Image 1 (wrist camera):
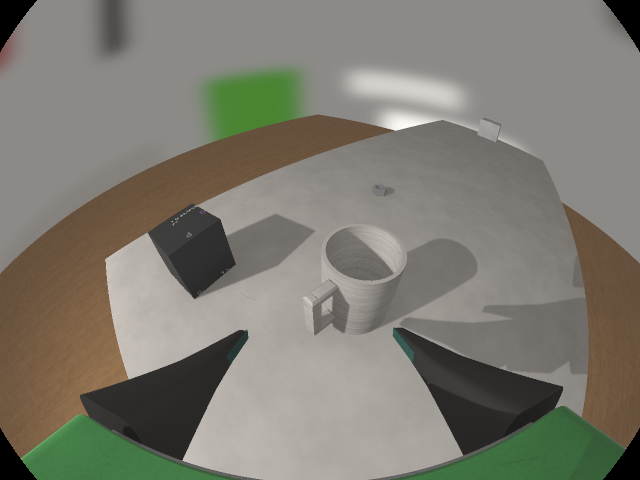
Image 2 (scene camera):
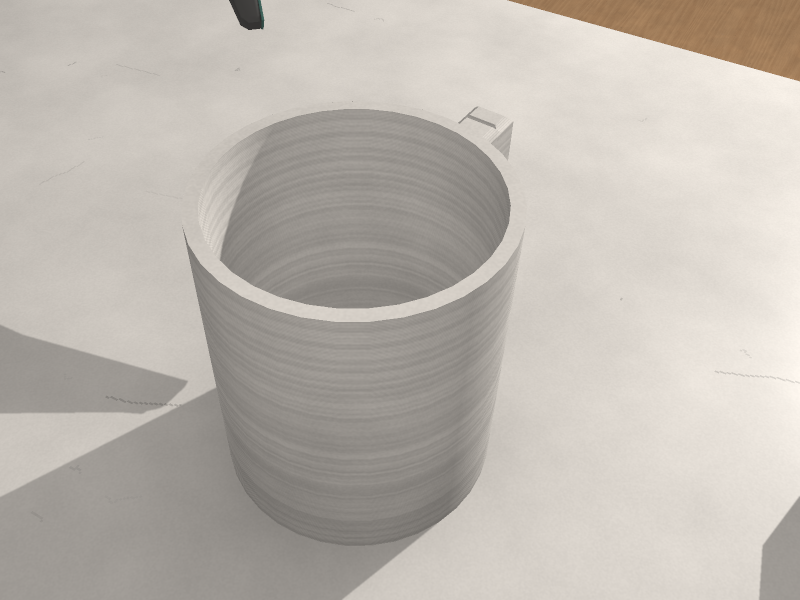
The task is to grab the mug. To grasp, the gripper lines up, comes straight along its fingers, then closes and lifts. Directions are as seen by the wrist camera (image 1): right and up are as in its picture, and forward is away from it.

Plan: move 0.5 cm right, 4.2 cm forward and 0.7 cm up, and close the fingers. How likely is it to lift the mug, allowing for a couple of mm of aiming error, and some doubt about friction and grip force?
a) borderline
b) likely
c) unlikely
a

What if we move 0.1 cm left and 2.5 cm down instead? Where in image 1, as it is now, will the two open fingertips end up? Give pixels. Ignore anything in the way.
(250, 366) and (388, 364)

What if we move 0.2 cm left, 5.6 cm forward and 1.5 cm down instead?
(265, 325) and (371, 323)

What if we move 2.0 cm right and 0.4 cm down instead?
(277, 341) and (419, 333)

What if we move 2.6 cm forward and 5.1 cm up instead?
(255, 254) and (385, 252)
